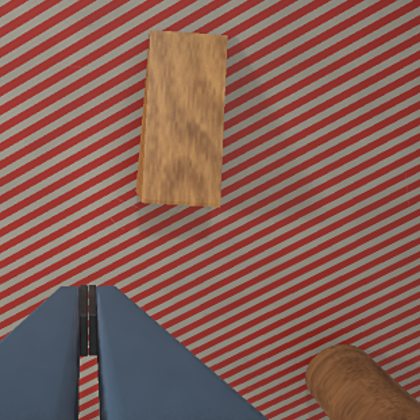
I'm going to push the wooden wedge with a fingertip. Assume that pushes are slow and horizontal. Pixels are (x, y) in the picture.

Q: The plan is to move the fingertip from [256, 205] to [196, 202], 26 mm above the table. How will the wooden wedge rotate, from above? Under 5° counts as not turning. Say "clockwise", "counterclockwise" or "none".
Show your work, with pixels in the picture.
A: In the picture, it goes mostly left.
The center of mass is at [180, 140]. Projected to the push's height, it's at [185, 142].
The push's line passes below the center of mass.
Pushing left, below the center of mass, turns it clockwise.
Answer: clockwise
